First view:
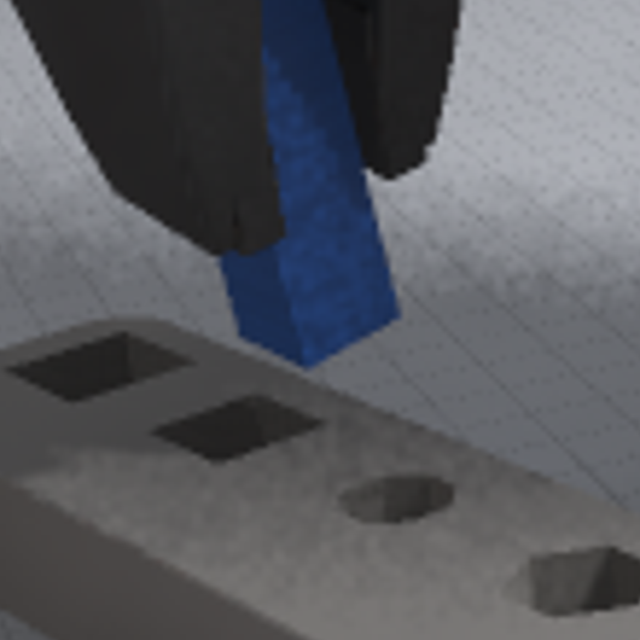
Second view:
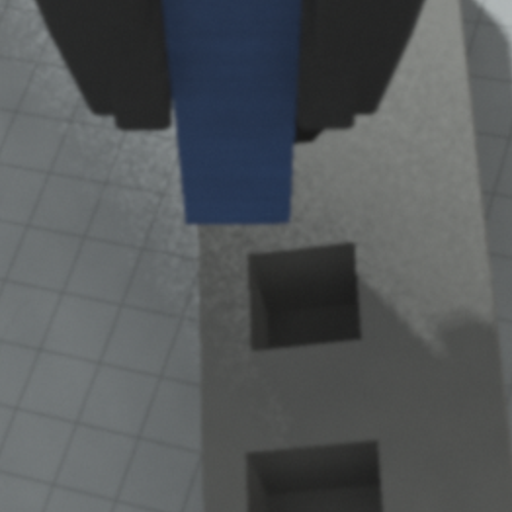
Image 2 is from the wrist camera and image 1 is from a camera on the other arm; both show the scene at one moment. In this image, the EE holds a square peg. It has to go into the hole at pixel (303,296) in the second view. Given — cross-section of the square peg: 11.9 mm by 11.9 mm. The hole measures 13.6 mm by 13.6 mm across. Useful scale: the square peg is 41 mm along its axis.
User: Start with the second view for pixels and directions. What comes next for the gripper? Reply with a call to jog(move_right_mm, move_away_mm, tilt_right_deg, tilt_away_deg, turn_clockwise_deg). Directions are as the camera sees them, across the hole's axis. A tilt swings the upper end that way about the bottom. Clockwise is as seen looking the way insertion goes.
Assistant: jog(3.8, -9.9, -11, 0, 0)
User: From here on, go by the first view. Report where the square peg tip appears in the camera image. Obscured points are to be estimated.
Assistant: (320, 327)
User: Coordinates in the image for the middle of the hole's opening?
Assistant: (237, 427)
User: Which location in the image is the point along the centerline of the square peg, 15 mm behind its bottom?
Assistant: (285, 196)
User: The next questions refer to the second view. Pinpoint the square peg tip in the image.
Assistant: (236, 181)
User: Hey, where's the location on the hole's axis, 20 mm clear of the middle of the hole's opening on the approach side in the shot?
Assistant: (277, 196)
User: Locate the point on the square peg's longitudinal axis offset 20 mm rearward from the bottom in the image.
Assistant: (233, 41)
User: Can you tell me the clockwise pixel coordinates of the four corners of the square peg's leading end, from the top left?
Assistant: (184, 140), (286, 139), (290, 224), (185, 225)
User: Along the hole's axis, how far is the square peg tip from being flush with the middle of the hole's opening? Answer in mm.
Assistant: 11.5 mm
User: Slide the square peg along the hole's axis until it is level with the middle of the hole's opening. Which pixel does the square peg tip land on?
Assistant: (254, 238)
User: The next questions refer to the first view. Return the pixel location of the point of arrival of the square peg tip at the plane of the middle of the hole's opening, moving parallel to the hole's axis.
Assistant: (333, 432)
